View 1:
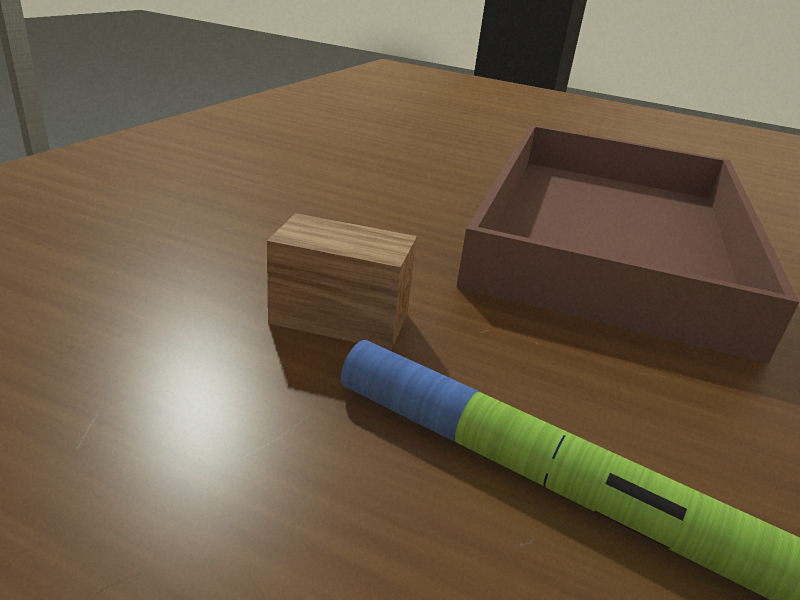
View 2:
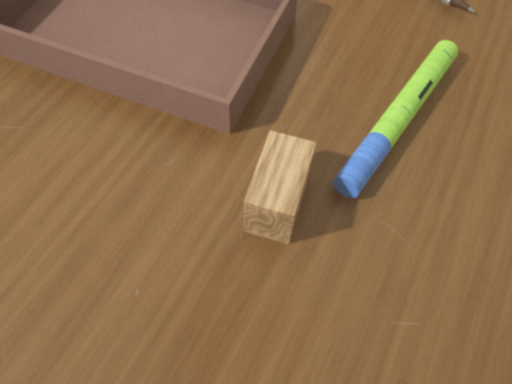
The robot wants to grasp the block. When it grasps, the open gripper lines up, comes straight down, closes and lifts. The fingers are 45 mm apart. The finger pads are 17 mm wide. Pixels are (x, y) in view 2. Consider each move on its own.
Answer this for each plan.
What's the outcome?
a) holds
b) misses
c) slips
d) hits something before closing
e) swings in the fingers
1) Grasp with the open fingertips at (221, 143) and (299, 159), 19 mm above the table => d
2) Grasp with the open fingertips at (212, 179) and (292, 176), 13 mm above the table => d
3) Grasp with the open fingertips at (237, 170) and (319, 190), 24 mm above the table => a
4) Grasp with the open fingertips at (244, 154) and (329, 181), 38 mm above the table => b
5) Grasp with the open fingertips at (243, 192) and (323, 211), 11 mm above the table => a
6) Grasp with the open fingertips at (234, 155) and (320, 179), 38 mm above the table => b
